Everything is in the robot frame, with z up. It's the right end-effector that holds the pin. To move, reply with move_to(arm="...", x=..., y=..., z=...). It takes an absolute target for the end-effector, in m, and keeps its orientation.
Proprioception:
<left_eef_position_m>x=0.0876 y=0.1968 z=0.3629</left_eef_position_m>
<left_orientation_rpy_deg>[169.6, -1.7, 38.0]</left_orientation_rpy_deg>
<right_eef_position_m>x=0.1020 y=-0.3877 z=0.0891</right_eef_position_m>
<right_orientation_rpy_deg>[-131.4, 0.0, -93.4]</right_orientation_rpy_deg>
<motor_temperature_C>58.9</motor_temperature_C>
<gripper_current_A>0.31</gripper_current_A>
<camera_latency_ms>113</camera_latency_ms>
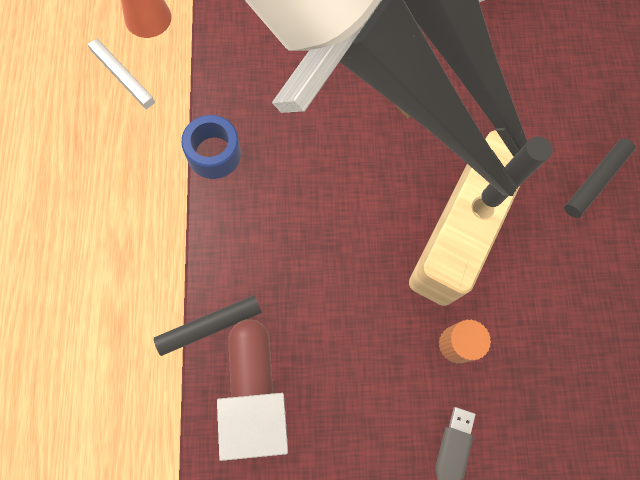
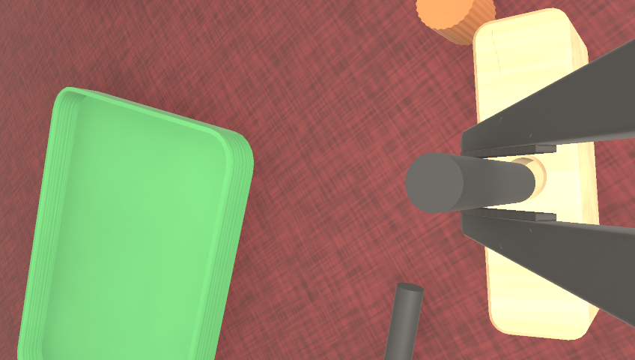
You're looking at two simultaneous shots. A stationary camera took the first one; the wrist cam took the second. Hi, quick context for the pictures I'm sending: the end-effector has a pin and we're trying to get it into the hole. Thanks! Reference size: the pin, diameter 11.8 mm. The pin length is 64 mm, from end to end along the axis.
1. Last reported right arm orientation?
[-131.4, 0.0, -93.4]
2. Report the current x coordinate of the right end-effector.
0.1020 m
